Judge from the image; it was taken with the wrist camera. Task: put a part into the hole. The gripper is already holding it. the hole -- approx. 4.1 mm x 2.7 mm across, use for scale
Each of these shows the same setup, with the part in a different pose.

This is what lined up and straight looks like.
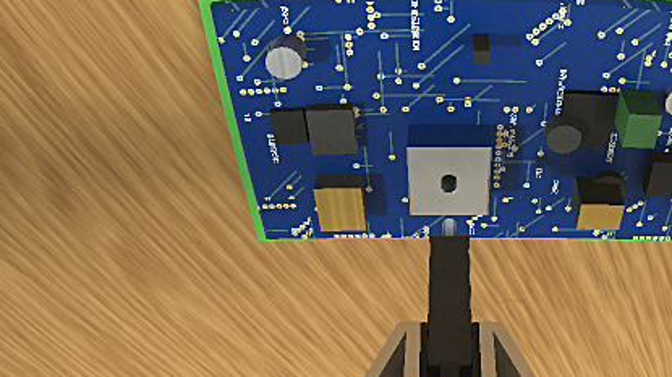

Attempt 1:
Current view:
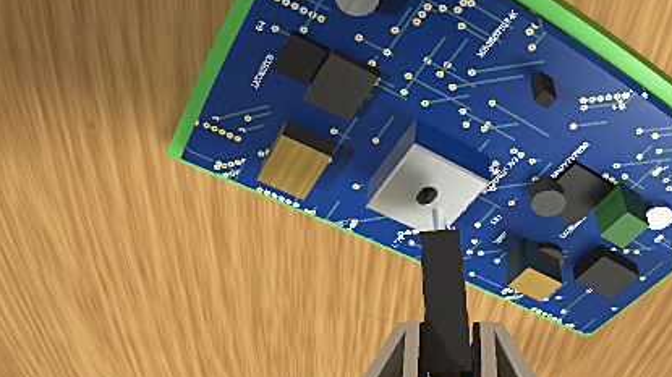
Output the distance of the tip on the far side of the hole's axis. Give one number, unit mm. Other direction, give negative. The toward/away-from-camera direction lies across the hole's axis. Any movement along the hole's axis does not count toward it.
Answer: 1.2
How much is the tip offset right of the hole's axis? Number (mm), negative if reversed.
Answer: 1.9

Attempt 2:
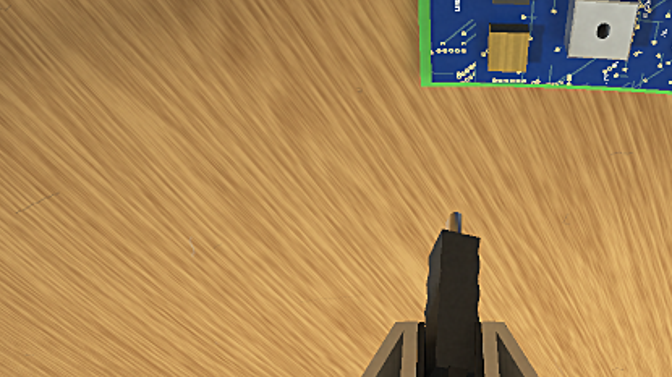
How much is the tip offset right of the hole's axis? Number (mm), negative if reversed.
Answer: -32.0

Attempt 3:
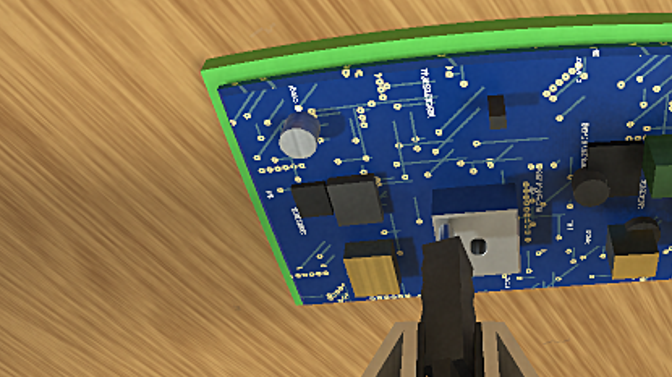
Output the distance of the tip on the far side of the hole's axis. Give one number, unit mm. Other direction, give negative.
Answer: -5.1
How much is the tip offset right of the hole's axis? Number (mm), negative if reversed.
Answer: -5.0

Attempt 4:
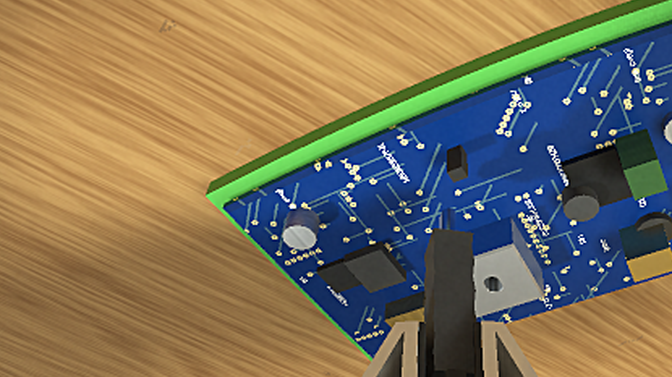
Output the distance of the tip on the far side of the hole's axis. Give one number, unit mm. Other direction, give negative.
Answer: -17.2
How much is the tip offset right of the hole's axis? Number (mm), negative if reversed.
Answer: -7.1

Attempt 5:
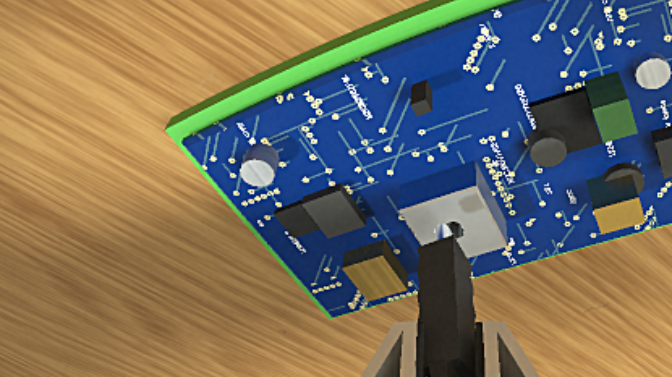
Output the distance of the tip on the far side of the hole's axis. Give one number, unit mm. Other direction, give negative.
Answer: -4.0
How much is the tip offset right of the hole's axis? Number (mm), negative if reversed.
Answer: -1.8
